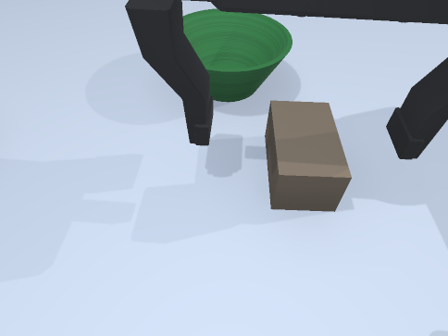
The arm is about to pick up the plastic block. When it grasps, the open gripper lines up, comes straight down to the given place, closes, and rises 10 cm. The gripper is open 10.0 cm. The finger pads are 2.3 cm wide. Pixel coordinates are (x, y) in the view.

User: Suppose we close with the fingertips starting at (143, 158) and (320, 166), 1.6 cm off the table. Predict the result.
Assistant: A finger hits the plastic block on the way in.
